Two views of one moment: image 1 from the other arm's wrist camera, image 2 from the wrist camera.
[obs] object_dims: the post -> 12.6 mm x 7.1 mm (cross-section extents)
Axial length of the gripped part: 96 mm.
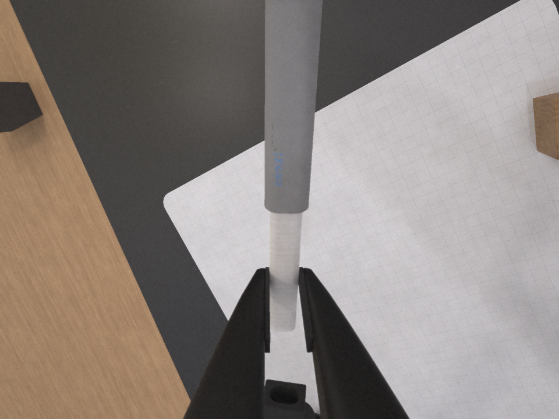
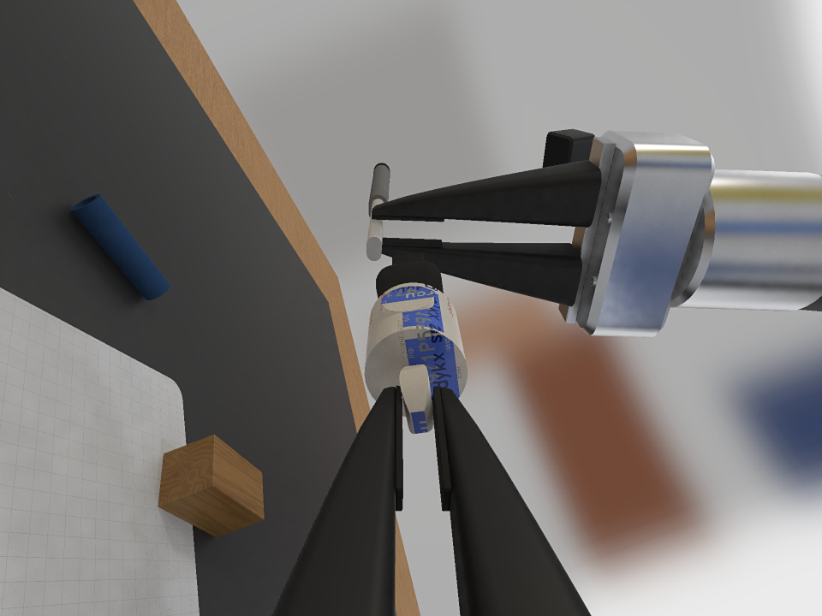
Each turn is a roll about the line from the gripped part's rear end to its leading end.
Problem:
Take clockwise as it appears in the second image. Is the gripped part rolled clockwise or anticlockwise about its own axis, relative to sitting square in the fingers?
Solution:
anticlockwise
